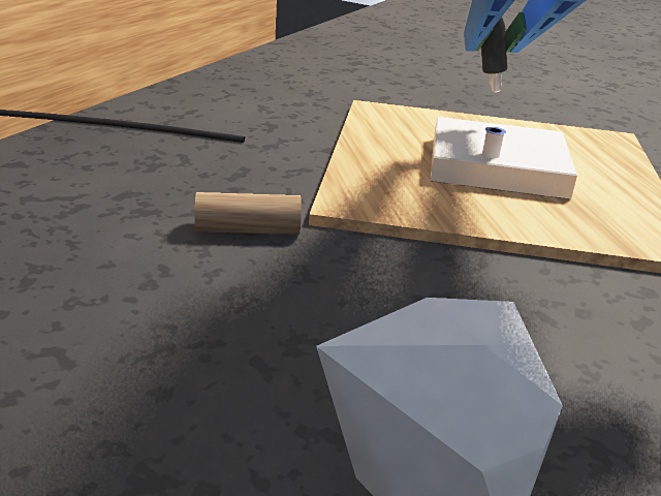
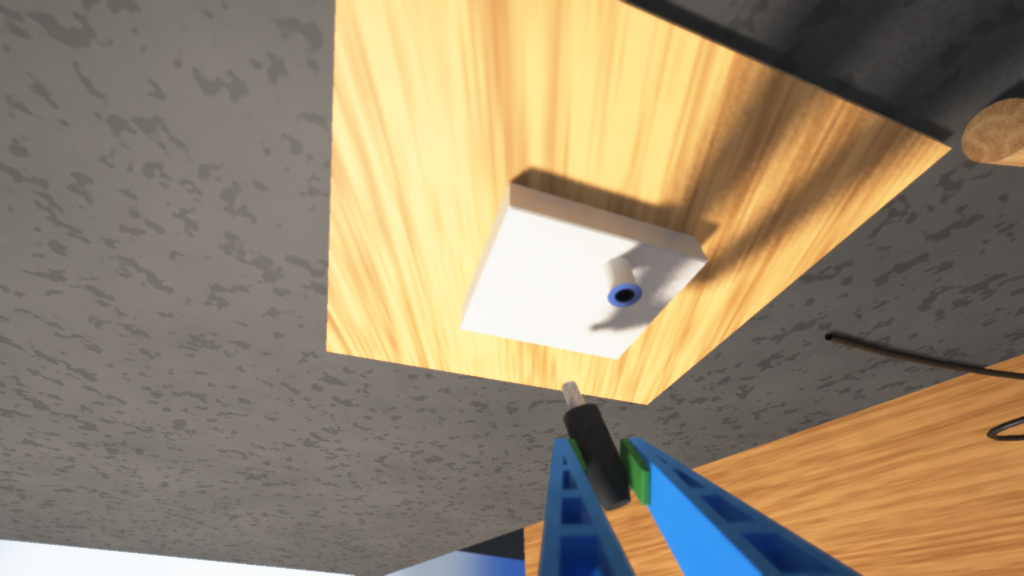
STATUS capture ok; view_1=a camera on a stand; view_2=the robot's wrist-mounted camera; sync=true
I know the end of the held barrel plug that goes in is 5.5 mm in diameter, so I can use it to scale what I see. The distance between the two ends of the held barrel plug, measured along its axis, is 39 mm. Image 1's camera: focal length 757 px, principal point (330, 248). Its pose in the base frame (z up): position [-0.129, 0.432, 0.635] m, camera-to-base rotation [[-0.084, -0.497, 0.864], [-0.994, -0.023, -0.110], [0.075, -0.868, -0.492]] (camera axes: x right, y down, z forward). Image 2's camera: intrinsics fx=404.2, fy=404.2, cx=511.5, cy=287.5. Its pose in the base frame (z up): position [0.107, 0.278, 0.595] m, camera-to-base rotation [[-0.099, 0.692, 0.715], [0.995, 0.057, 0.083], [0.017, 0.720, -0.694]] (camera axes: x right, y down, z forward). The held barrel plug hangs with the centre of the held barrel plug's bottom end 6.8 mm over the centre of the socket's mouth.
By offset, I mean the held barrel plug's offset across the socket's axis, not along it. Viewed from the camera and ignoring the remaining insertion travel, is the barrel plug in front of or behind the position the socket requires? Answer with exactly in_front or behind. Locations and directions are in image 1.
behind
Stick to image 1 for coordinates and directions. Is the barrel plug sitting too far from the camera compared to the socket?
Yes
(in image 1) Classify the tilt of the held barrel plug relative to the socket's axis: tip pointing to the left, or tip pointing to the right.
Right
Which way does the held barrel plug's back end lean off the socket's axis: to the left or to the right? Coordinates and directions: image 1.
Left
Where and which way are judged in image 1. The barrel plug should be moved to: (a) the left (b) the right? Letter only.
b
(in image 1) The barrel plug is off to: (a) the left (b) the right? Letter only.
a
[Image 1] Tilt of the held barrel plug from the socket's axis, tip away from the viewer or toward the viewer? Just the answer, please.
Away
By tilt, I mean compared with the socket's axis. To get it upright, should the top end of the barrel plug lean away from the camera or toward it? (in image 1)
away
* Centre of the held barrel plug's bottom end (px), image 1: (496, 90)
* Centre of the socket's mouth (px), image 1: (495, 130)
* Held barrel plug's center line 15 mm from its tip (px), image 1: (494, 61)
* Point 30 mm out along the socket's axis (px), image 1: (508, 65)
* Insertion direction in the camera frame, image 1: [-0.07, 0.87, 0.49]
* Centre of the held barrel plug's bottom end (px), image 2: (568, 383)
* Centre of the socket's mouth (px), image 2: (624, 295)
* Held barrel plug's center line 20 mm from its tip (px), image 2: (591, 439)
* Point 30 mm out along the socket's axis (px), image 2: (651, 388)
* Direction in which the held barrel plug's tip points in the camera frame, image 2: [-0.26, -0.71, 0.66]
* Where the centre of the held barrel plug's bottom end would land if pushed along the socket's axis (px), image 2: (565, 366)
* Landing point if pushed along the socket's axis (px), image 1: (493, 104)
